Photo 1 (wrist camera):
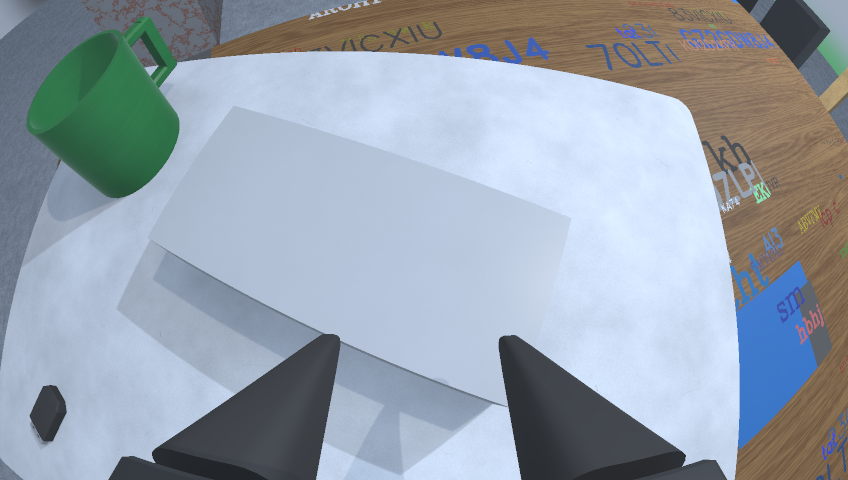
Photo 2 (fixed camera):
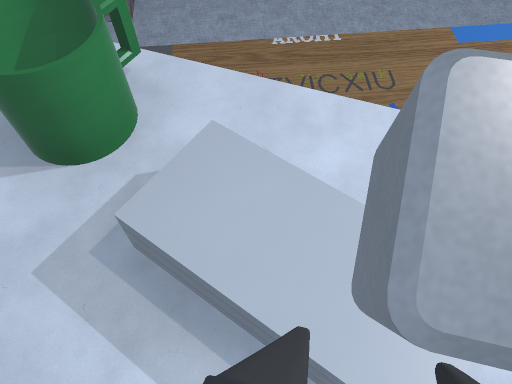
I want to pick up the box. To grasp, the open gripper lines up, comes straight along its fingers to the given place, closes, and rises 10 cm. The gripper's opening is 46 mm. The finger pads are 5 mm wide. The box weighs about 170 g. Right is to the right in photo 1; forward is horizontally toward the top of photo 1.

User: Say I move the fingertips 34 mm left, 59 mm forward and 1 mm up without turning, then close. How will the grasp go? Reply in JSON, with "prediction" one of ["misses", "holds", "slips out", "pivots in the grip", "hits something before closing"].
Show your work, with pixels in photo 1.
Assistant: Open fingertips: (260, 167) and (386, 164)
Their height above the table: 79 mm
Way in: clear.
Between the pads: nothing. They close 49 mm short of it.
Answer: {"prediction": "misses"}
